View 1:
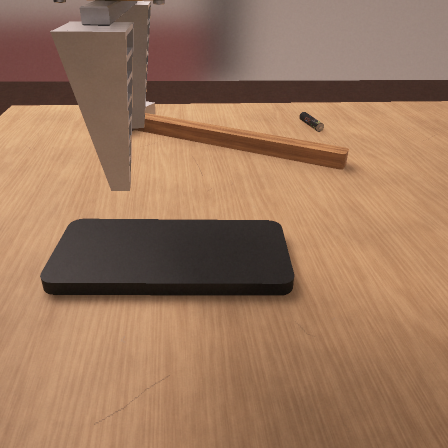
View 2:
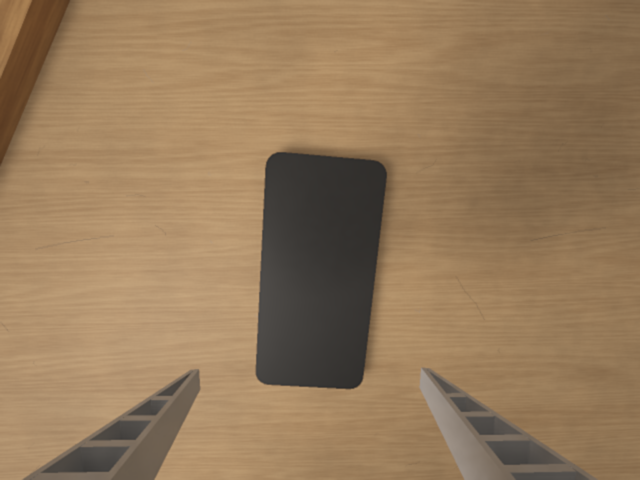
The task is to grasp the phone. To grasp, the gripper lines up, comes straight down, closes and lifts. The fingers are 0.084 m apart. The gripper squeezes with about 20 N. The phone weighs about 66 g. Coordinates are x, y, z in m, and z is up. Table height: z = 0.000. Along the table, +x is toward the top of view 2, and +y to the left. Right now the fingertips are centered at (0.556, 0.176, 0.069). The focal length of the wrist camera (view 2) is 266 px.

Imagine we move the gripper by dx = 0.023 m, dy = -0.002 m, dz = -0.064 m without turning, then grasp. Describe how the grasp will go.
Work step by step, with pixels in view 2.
Open fingertips: (244, 273) and (383, 274)
Their height above the table: 0.005 m
Way in: clear.
The fingers overlap it by 0.003 m from their tips.
Width at the pads: 0.068 m
Once gripped, the pads press on it head-on.
Weight: about 66 g
Center of mass: (317, 277), 0.003 m horizontally from the middle of where it's gripped
The pads can hold that.
Answer: It's held firmly, and lifts cleanly.
